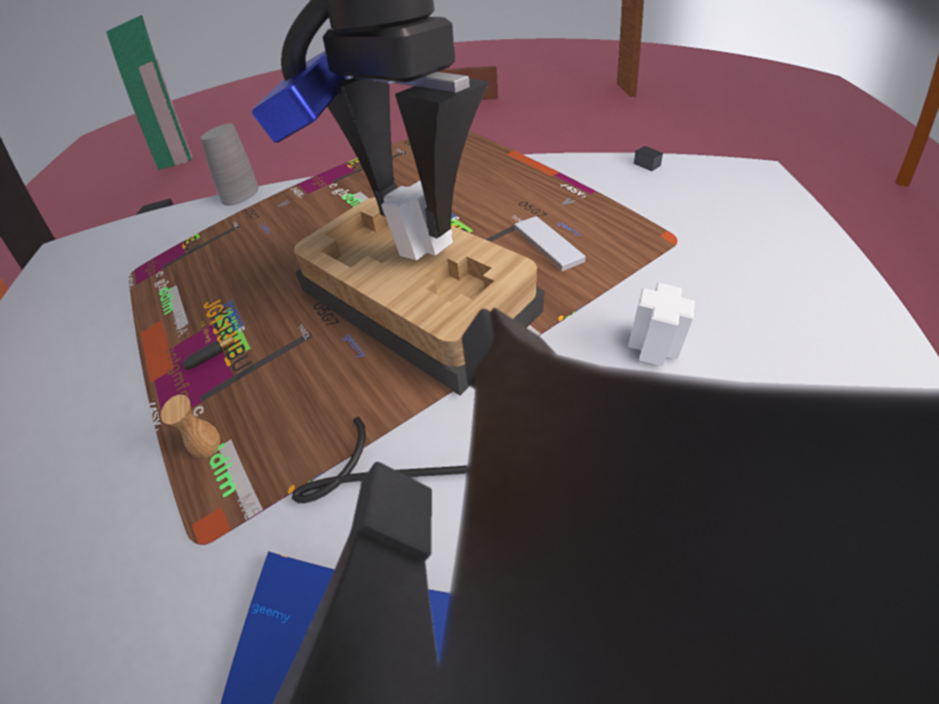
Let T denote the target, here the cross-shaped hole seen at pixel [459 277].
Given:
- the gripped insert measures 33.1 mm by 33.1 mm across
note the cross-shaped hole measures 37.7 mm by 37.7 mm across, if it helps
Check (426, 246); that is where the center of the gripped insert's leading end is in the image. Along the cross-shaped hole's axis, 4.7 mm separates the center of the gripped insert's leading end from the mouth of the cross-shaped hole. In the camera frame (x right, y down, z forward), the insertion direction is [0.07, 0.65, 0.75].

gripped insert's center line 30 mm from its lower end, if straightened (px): (420, 206)
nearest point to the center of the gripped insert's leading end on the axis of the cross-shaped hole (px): (458, 271)
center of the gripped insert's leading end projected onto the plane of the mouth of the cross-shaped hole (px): (427, 252)

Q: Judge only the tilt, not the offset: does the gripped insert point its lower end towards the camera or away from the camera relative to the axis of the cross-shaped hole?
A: towards

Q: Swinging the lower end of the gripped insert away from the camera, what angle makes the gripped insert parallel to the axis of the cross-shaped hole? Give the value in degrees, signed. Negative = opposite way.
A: 10

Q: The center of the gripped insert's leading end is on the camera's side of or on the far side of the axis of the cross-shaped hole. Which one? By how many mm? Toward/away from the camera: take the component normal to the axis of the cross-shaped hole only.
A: far side, 30 mm

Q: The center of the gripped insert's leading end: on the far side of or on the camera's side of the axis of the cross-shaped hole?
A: far side

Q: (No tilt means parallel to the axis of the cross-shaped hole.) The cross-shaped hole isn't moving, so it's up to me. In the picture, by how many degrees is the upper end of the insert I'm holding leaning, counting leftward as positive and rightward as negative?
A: 9°

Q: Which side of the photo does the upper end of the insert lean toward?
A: The left.
